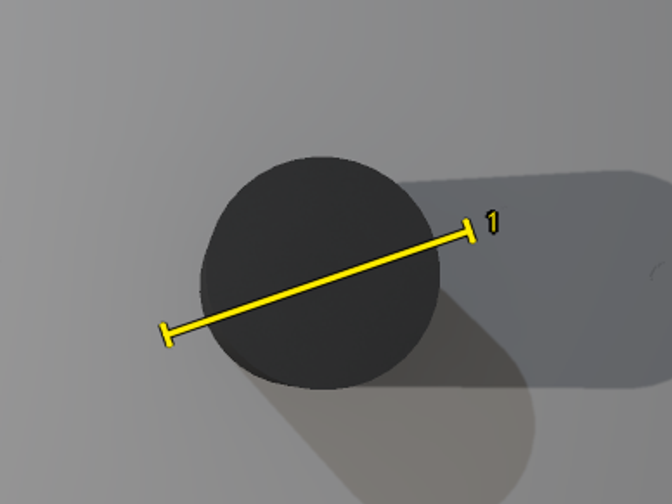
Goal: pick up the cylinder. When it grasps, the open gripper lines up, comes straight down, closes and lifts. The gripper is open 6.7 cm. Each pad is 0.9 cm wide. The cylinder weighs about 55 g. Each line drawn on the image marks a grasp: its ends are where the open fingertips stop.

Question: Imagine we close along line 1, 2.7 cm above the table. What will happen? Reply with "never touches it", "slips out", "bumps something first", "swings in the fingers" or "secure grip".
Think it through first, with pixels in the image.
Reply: Open fingertips: (166, 334) and (469, 230)
Way in: clear.
The fingers overlap it by 0.8 cm from their tips.
Width at the pads: 4.6 cm
Once gripped, the pads press on it head-on.
Weight: about 55 g
Center of mass: (309, 279), 0.2 cm horizontally from the middle of where it's gripped
The pads can hold that.
Answer: secure grip
